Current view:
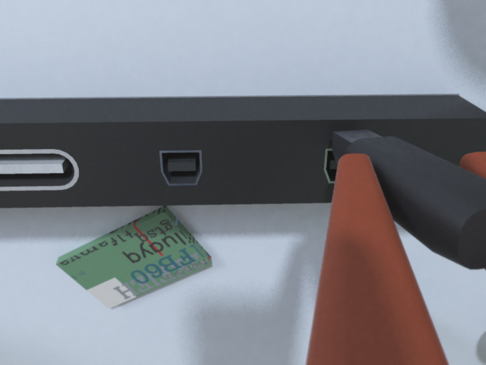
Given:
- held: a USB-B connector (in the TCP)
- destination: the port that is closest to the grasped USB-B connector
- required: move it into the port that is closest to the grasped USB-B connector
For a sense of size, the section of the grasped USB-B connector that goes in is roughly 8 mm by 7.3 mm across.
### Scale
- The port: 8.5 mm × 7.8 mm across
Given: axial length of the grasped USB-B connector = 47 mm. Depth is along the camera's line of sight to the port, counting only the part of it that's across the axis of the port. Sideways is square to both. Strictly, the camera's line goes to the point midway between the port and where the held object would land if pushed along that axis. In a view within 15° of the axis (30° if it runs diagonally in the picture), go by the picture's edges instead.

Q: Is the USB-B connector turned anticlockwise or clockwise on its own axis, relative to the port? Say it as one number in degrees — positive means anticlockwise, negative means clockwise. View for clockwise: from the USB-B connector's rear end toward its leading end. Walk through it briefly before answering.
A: Across its leading end, its midline runs from (348, 162) to (349, 130)
Matched to the port, that would run from (348, 162) to (350, 130)
So it's rolled about 1° anticlockwise
Answer: +1

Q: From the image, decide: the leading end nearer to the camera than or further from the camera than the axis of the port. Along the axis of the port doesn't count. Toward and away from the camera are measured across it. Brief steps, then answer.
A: Leading end at (349, 146), port at (344, 165)
Gap along the axis ≈ 3.3 mm
Pushed straight in, it lands at (345, 141)
Its miss has a component of 20.8 px nearer to the camera
Scale that way ≈ 3.9 px/mm
Offset = 20.8 / 3.9 = 5.3 mm
Answer: Nearer

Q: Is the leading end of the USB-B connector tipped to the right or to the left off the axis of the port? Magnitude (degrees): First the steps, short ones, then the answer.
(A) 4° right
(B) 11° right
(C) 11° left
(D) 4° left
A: Leading end at (349, 146)
30 mm back along its center line: (423, 192)
If it were straight, that would be at (392, 213)
The difference has a component of 37.6 px to the right
At about 6.35 px/mm, that's 37.6 / 6.35 = 5.9 mm
Its rear end leans asin(5.9 / 30) = 11° that way, so its leading end points to the left
Answer: C

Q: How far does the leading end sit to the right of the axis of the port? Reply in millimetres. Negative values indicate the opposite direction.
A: +3.1

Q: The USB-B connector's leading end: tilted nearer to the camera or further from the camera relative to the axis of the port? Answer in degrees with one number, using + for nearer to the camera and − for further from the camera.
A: -1

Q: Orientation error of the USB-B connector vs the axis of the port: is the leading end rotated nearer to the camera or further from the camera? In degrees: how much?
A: 1° further

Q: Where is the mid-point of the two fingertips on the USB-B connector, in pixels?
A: (409, 177)

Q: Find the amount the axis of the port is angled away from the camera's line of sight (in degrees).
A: 28

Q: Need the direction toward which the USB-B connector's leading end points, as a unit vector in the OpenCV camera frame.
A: [-0.19, -0.32, 0.93]

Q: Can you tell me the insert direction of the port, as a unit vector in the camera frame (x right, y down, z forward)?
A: [-0.03, -0.43, 0.90]
